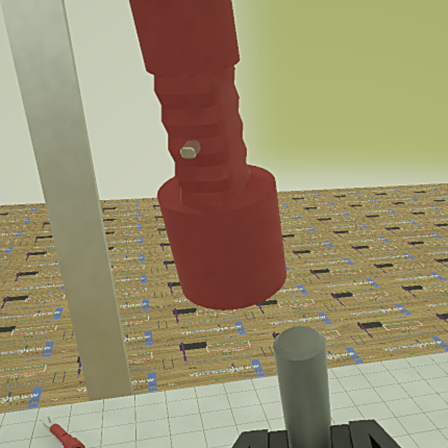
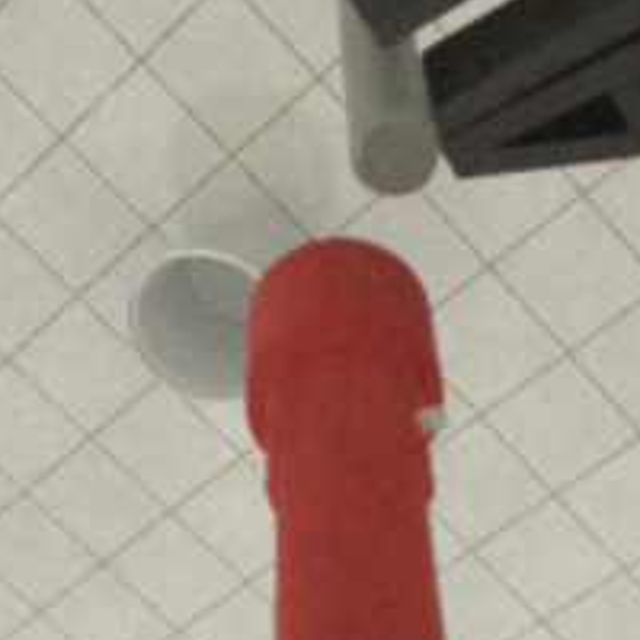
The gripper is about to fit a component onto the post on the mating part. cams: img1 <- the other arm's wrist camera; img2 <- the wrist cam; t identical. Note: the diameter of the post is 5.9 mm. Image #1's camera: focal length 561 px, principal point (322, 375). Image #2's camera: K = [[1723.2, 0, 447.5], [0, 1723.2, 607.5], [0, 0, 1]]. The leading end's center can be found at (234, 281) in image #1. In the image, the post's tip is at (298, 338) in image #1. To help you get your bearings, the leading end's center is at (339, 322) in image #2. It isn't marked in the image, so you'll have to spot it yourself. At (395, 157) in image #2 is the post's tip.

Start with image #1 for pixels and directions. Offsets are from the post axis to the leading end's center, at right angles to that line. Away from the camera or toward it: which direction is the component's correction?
Toward the camera.

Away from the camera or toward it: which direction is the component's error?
Away from the camera.

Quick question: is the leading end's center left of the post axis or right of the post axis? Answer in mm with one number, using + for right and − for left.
-6.2

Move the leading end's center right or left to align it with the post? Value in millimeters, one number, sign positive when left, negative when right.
-6.2
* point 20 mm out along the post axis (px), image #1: (278, 158)
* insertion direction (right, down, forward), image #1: [0.06, 0.74, 0.67]
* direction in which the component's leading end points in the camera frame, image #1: [0.06, 0.74, 0.67]
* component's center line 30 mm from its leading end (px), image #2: (355, 564)
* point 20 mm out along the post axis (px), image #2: (414, 283)
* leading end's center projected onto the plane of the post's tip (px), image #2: (338, 304)
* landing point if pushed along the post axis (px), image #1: (238, 300)

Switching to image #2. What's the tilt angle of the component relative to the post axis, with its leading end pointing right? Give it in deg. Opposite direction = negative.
0
